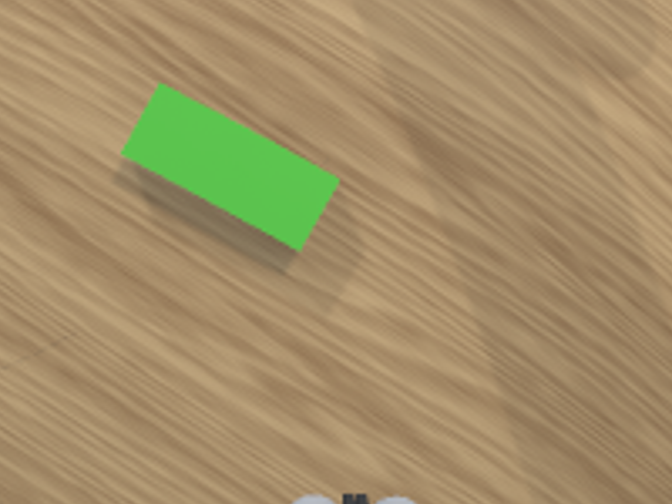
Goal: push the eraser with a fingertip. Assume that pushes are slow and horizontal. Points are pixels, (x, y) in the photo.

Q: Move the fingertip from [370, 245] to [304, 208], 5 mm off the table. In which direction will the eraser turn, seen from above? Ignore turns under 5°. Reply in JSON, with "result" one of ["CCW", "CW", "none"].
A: {"result": "none"}
